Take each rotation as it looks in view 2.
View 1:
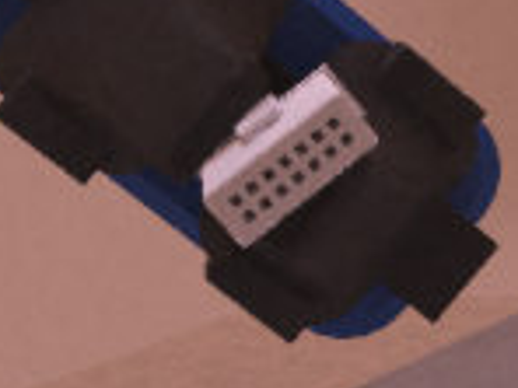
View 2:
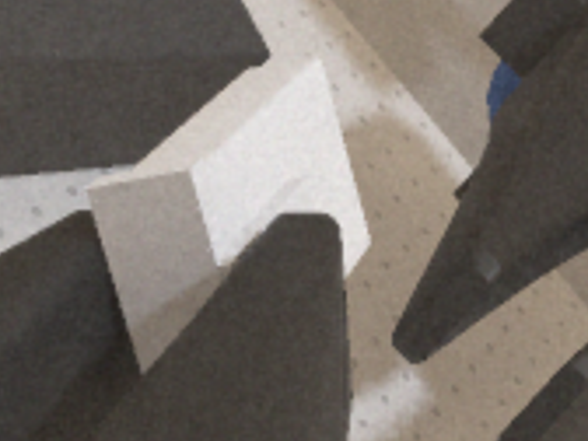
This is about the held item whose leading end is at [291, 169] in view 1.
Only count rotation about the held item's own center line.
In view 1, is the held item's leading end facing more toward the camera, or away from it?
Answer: toward

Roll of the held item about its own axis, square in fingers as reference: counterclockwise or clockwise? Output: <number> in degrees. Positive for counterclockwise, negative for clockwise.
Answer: 11

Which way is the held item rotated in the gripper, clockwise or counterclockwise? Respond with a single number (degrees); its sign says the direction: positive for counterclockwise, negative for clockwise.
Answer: 11
